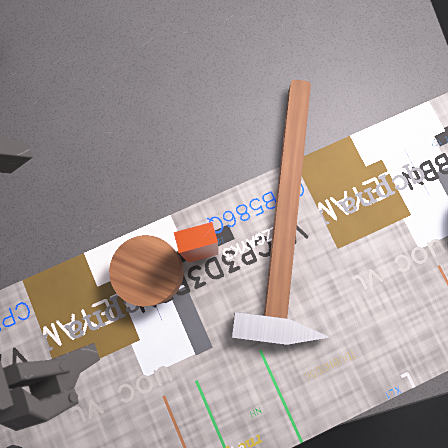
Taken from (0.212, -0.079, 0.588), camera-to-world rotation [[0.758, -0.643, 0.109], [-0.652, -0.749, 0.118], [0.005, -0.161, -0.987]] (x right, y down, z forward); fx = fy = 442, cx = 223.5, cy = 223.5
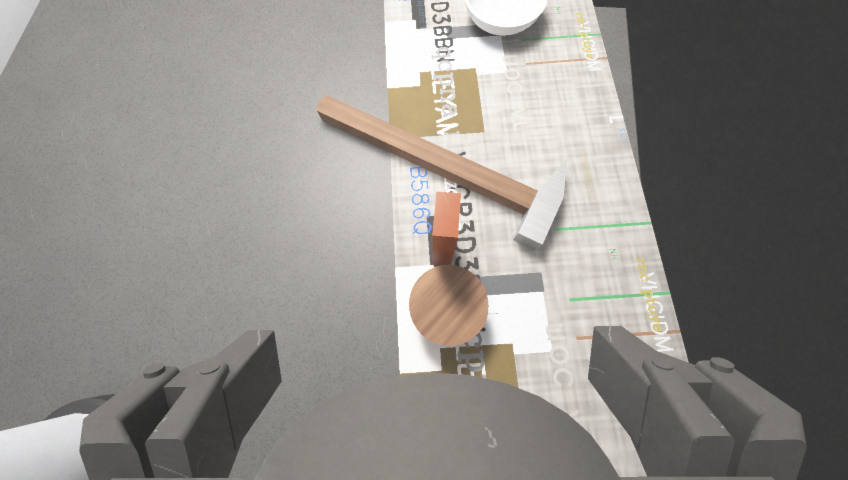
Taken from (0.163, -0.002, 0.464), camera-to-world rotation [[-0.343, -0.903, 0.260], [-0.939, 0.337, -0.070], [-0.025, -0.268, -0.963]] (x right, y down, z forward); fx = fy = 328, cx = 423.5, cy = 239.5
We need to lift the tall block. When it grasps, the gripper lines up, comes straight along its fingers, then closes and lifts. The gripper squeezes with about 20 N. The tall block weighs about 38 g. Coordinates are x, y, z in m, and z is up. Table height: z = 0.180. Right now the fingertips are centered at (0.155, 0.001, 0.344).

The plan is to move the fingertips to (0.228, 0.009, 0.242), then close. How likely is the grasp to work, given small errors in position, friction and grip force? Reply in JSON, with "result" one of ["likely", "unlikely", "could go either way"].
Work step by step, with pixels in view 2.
Open fingertips: (308, 247) and (462, 244)
Their height above the table: 0.062 m
Way in: clear.
The fingers overlap it by 0.025 m from their tips.
They only catch its edge, so the first finger pushes it aside.
Answer: {"result": "unlikely"}
